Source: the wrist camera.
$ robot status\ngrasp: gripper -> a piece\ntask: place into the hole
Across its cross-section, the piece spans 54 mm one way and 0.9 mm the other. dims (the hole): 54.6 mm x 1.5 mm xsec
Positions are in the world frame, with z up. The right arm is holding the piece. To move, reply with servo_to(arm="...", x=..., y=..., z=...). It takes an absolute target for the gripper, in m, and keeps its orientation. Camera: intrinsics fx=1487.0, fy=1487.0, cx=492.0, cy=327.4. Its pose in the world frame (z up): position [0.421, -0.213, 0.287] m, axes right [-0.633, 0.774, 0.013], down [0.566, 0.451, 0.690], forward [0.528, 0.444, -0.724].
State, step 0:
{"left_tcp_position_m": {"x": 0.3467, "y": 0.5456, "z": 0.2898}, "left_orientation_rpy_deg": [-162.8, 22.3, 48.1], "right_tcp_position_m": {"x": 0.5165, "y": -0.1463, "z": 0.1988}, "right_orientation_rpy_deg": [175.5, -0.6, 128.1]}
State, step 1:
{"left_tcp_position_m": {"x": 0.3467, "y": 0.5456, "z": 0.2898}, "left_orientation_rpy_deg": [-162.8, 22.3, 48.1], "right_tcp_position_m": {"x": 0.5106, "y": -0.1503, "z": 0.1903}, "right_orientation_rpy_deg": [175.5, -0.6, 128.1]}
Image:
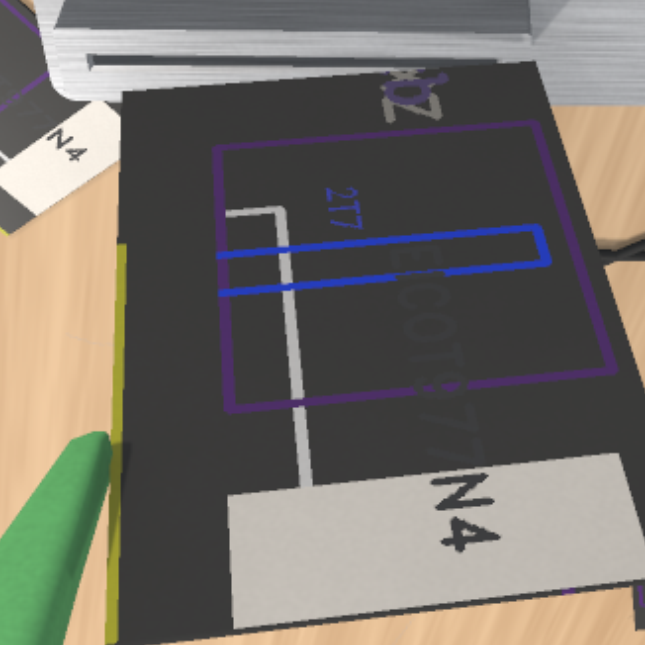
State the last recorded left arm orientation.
[-162.8, 22.3, 48.1]
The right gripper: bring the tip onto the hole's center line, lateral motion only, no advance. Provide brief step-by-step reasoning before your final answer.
Now at {"x": 0.5106, "y": -0.1503, "z": 0.1903}
Move by {"x": 0.0054, "y": -0.0029, "z": 0.0000}
x: 0.5106 + 0.0054 = 0.5160
y: -0.1503 - 0.0029 = -0.1532
z: 0.1903 + 0.0000 = 0.1903
=> servo_to(arm="right", x=0.5160, y=-0.1532, z=0.1903)
